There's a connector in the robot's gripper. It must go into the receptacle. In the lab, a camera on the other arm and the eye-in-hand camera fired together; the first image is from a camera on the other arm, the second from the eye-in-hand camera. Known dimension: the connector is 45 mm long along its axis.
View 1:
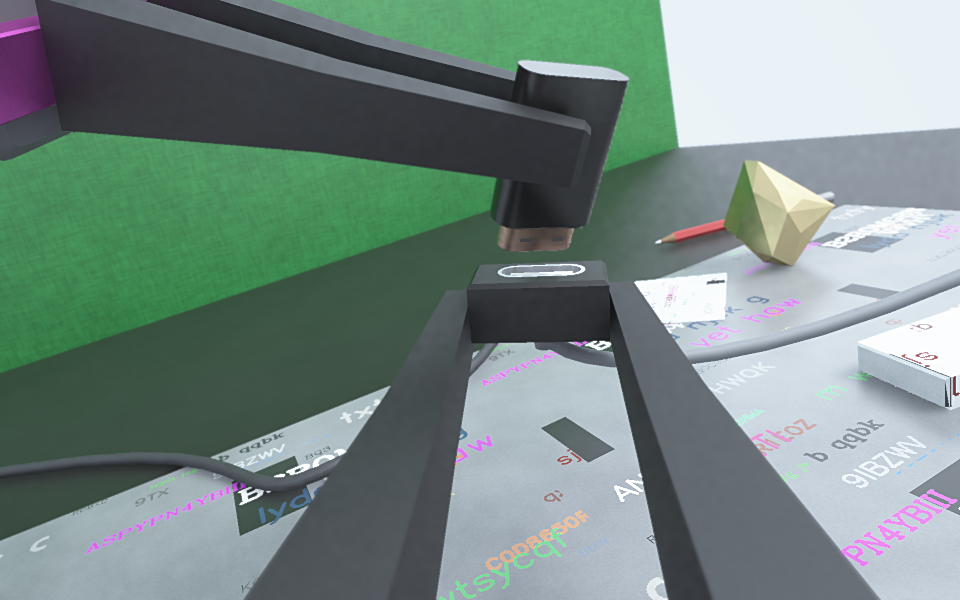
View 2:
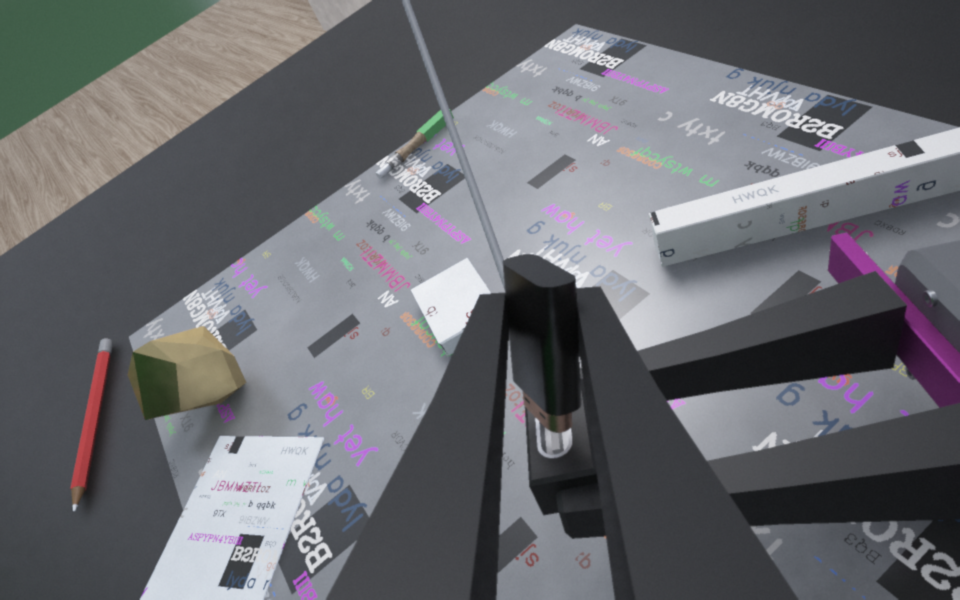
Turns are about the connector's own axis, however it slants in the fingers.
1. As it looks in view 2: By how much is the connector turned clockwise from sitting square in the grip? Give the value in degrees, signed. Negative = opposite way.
-28
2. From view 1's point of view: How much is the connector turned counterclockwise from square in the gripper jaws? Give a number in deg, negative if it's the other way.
+28
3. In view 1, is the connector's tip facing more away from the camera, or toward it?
away
